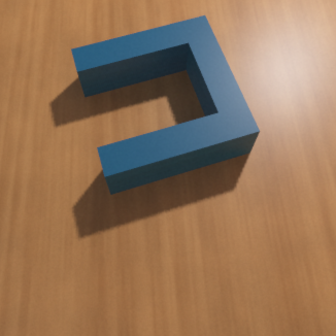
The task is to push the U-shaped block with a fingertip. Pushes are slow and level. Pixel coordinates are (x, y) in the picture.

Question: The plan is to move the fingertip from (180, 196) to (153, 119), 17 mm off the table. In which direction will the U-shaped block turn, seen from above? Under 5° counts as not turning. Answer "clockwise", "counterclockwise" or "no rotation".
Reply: clockwise
